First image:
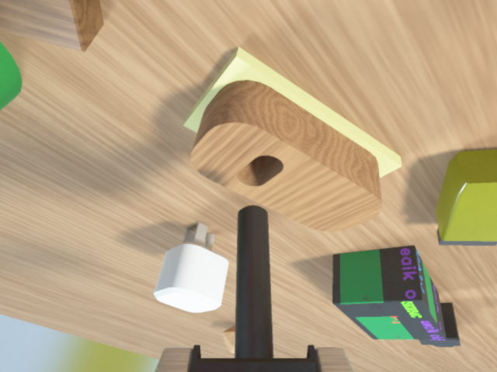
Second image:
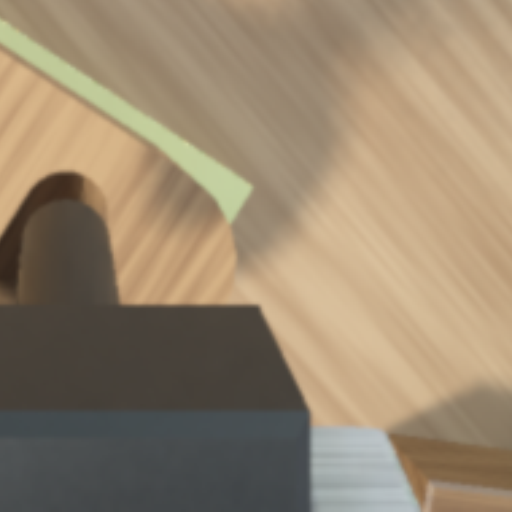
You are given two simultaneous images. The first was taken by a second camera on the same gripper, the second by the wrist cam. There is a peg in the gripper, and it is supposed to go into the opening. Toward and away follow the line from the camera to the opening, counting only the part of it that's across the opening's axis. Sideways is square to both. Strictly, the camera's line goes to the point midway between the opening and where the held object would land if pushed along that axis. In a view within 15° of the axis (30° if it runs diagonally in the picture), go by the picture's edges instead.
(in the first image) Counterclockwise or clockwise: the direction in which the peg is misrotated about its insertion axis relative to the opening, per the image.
counterclockwise

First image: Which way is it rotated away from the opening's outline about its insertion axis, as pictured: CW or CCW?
CCW

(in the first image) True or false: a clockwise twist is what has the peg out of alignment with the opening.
False

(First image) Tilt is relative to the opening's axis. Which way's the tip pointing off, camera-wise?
Away from the camera.

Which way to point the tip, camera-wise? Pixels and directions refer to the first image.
Toward the camera.

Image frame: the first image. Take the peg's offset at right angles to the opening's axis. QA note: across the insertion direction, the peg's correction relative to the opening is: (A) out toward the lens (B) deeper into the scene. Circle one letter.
A

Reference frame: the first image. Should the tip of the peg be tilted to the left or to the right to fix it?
The tip should be tilted to the right.
